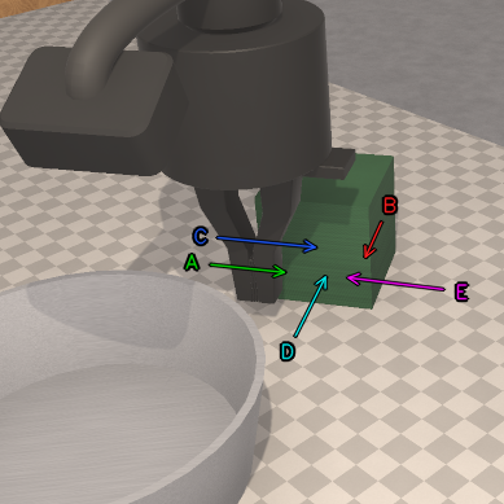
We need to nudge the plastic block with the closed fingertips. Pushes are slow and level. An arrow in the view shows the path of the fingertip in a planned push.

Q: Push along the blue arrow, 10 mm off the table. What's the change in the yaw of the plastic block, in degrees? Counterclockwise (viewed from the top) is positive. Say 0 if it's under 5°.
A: -9
